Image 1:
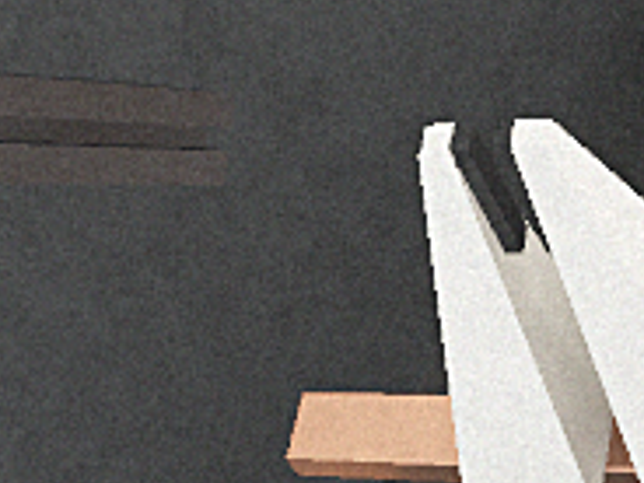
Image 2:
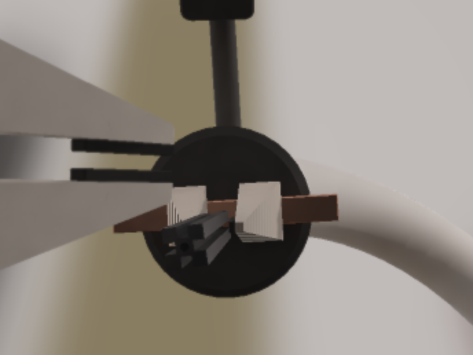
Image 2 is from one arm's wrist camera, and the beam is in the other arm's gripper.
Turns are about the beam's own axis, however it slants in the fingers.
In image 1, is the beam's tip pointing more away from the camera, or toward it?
away
